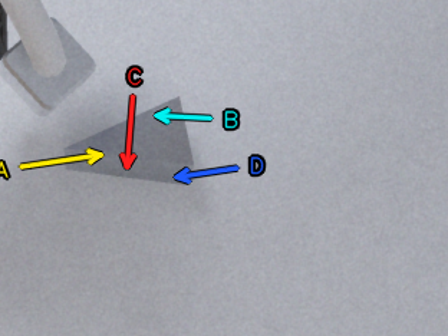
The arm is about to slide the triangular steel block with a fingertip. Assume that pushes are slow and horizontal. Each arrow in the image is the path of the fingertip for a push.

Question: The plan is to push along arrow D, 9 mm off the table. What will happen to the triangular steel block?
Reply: It slides, and turns clockwise by about 30° (seen from above).
